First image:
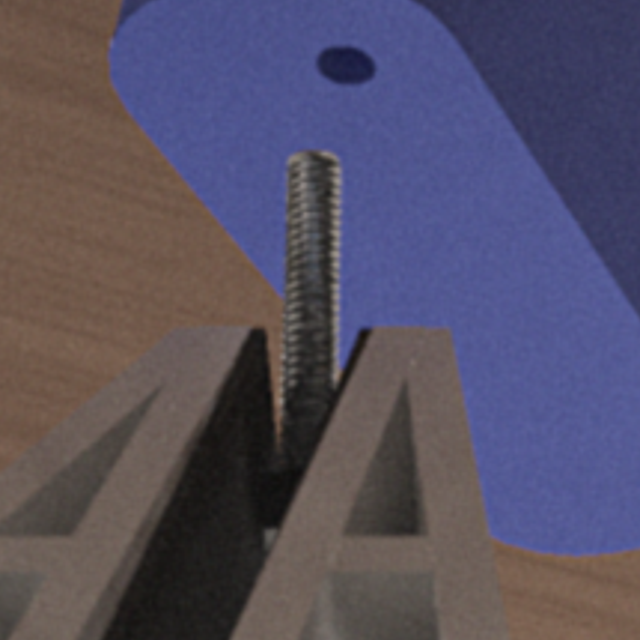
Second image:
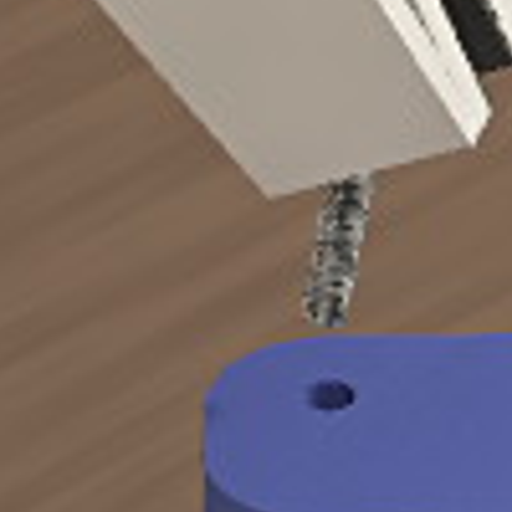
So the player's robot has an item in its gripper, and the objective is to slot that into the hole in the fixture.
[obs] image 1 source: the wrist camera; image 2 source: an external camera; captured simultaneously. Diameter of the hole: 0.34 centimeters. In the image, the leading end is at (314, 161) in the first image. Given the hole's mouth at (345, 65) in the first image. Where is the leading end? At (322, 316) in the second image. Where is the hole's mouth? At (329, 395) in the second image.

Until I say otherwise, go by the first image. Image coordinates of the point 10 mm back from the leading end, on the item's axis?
(310, 325)
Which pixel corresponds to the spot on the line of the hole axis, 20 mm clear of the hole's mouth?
(293, 358)
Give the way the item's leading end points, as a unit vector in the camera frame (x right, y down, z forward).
[-0.10, -0.85, 0.52]
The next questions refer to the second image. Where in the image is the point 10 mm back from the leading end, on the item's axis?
(348, 189)
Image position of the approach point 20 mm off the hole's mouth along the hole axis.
(324, 147)
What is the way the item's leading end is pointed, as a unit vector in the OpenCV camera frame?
[-0.25, 0.82, 0.52]
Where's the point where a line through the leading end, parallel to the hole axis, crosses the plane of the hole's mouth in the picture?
(324, 402)
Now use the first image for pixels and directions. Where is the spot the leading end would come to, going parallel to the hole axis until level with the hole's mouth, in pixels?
(331, 64)
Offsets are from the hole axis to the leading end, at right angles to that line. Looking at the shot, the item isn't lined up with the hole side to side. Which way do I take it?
Right
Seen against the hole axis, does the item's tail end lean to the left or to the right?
right
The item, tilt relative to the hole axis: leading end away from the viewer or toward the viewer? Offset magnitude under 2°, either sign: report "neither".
toward
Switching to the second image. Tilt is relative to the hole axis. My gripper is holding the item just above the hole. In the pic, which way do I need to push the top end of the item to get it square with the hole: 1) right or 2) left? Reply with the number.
2
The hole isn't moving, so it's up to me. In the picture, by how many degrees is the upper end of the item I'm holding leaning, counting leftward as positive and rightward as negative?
-10°
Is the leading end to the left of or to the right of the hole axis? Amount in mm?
0.3 mm left
